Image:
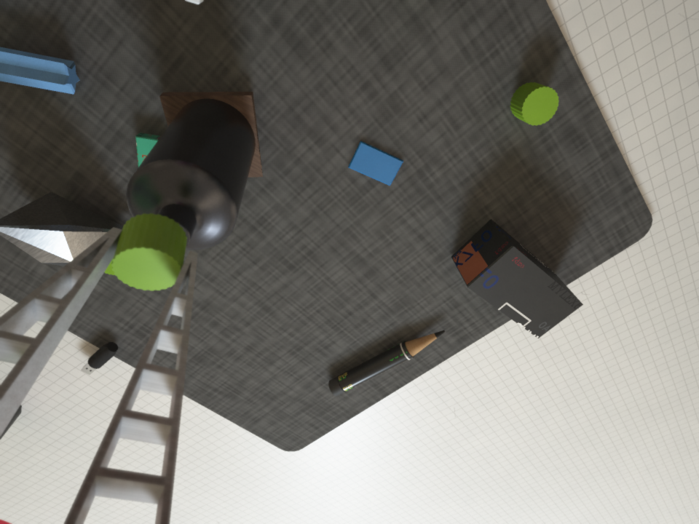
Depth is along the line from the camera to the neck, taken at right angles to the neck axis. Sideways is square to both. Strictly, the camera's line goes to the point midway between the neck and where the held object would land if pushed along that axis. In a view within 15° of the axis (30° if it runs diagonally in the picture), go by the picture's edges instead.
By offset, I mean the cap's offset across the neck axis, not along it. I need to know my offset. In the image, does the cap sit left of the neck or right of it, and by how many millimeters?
Left of it, 5 mm
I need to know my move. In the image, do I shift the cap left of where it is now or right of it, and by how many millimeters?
Right of it, 5 mm
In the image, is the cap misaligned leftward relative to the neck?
Yes
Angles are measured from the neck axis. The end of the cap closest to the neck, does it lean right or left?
It leans left.
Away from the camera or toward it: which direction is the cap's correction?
Away from the camera.
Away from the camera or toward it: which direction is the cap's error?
Toward the camera.
